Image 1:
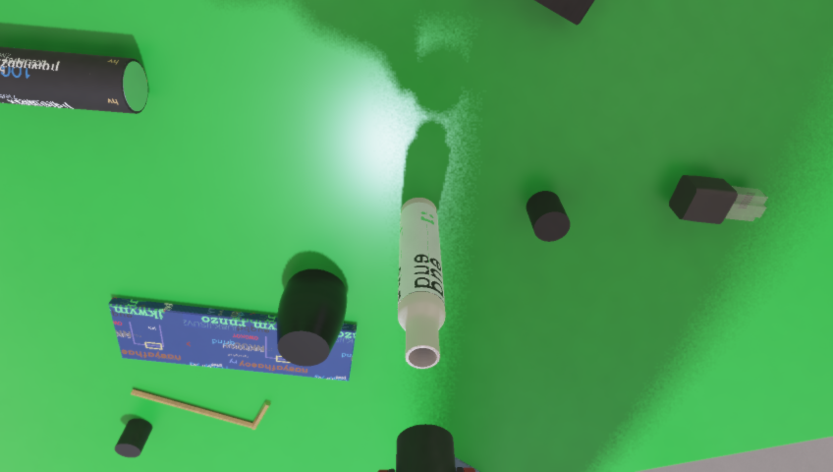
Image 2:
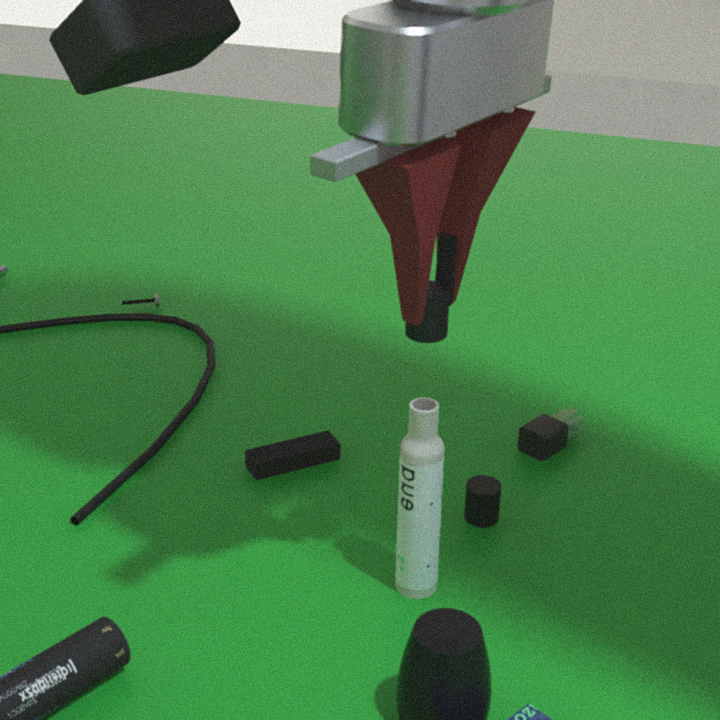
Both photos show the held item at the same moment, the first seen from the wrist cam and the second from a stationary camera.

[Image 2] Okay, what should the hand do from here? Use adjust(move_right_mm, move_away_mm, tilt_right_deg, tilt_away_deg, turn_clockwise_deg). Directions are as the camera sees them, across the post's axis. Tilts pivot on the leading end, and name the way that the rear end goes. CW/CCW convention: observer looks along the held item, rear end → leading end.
adjust(0.4, -0.3, 0, 0, 0)
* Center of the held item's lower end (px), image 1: (424, 440)
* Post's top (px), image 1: (422, 357)
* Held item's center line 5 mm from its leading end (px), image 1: (425, 459)
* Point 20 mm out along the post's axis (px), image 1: (424, 416)
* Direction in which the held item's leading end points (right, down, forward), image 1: [-0.01, -0.58, 0.82]
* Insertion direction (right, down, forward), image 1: [-0.01, -0.58, 0.82]
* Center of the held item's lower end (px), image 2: (426, 334)
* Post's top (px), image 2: (424, 404)
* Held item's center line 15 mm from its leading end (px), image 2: (428, 293)
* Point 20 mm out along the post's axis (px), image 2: (426, 353)
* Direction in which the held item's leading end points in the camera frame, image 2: [-0.01, 0.89, 0.46]
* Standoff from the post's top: 2.71 cm
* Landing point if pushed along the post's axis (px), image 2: (423, 404)
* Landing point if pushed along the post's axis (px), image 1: (422, 356)
